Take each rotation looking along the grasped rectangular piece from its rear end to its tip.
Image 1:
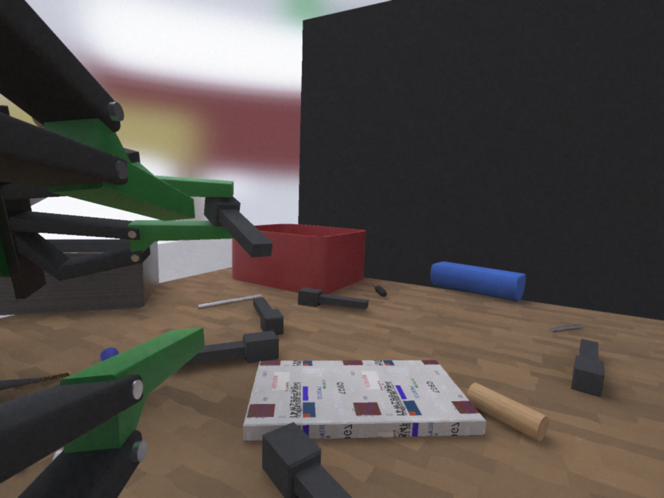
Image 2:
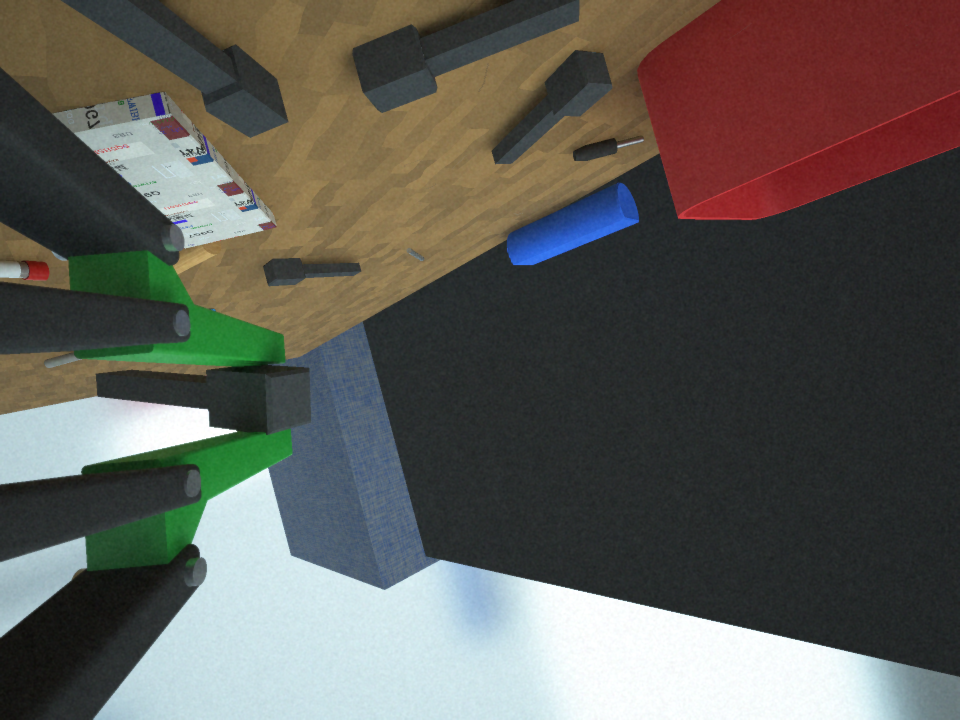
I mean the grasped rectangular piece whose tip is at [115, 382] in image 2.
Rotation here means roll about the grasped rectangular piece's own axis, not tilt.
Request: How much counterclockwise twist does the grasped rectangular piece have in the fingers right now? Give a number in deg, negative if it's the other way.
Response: 5
